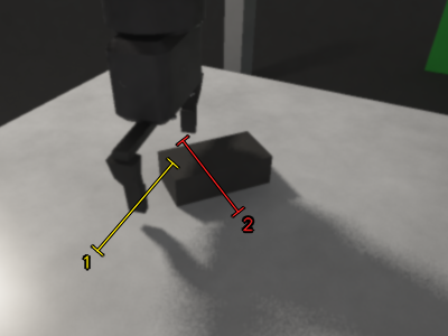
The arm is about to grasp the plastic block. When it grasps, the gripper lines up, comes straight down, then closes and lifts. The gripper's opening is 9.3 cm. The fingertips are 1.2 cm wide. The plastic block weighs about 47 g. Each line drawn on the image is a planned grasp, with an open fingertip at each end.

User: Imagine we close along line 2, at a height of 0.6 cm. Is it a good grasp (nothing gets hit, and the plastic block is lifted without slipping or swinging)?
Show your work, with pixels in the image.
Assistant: Open fingertips: [182, 140] and [238, 211]
Way in: clear.
The fingers overlap it by 1.5 cm from their tips.
Width at the pads: 3.5 cm
Once gripped, the pads press on it head-on.
Weight: about 47 g
Center of mass: [213, 167], 0.4 cm horizontally from the middle of where it's gripped
The pads can hold that.
Answer: Yes.
